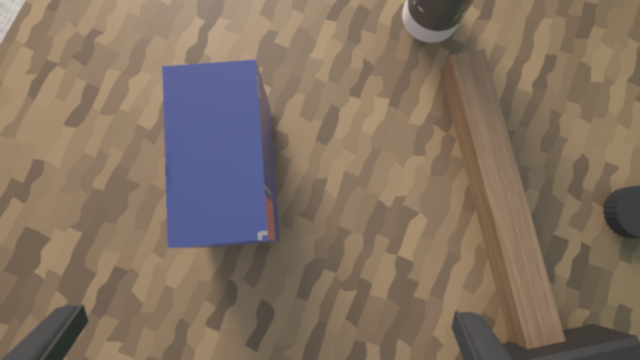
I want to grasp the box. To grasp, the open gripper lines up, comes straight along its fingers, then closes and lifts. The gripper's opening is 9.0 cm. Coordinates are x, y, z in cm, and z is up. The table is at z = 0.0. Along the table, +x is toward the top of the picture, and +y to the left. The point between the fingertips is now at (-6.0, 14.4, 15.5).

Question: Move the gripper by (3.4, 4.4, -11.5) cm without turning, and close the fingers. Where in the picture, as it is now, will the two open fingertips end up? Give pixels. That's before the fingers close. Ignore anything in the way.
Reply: (126, 211) and (296, 214)

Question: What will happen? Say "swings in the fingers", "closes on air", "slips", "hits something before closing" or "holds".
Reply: holds

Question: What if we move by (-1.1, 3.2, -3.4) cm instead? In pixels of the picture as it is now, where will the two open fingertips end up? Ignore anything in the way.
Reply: (40, 332) and (320, 337)

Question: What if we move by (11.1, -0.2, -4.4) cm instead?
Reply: (178, 0) and (407, 6)
